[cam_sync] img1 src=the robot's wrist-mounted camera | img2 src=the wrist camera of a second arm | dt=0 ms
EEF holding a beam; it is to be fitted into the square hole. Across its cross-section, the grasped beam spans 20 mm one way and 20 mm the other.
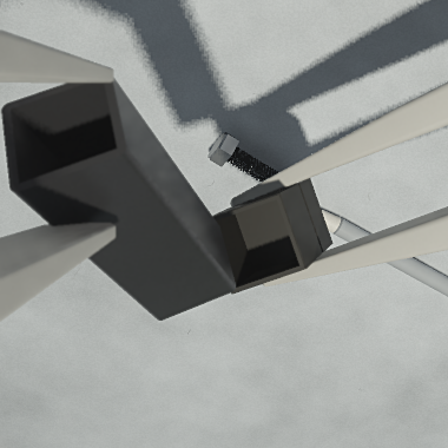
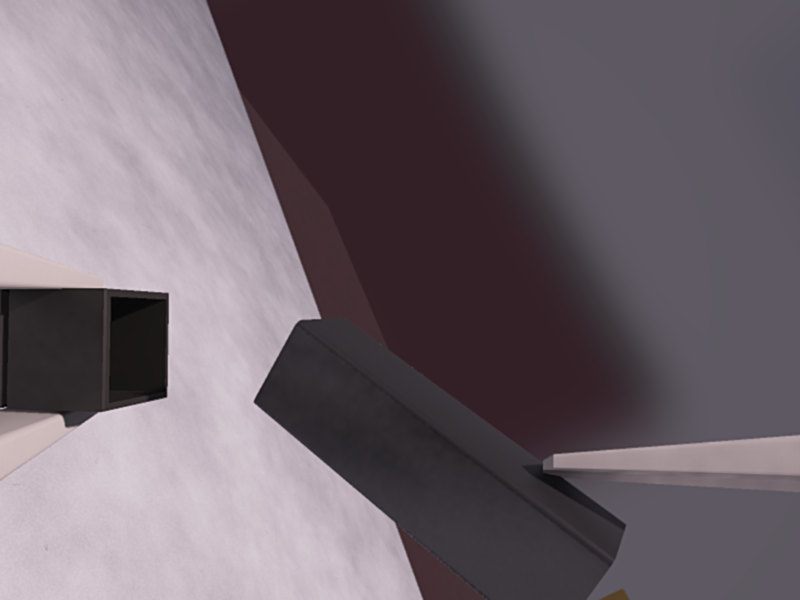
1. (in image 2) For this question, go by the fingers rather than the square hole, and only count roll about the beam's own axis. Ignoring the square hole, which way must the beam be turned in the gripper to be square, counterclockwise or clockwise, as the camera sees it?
It must be turned clockwise in the gripper.
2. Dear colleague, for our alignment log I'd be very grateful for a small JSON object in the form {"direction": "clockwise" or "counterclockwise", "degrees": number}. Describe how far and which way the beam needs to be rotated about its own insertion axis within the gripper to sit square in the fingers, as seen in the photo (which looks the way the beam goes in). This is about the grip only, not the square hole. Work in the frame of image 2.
{"direction": "clockwise", "degrees": 24}
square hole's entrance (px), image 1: (255, 244)
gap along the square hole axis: 33.1 mm
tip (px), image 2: (301, 359)
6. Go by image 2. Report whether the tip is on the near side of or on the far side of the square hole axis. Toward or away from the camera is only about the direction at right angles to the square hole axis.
far side
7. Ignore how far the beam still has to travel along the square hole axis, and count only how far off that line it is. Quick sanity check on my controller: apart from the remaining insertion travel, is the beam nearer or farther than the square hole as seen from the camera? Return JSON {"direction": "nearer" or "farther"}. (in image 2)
{"direction": "farther"}
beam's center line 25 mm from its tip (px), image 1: (152, 229)
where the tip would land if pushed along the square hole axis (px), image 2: (155, 356)
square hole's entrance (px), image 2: (139, 347)
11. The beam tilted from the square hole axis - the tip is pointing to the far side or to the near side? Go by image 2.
far side
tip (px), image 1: (188, 270)
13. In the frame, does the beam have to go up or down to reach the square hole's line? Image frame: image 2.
It has to go up in the frame.
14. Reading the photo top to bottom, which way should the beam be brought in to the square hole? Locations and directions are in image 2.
Toward the top
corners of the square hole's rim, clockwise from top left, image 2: (110, 296), (166, 299), (165, 391), (108, 403)
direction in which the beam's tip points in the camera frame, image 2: [-0.77, -0.54, 0.35]
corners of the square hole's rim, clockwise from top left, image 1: (211, 222), (276, 199), (299, 265), (234, 288)
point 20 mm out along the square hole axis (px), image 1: (232, 259)
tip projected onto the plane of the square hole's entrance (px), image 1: (233, 243)
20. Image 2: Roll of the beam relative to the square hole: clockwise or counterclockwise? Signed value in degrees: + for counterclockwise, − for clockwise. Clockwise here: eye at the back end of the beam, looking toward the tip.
+5
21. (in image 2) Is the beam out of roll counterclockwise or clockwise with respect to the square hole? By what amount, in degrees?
counterclockwise, 5 degrees
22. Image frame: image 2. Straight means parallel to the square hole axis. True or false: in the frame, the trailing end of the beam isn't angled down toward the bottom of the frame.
False
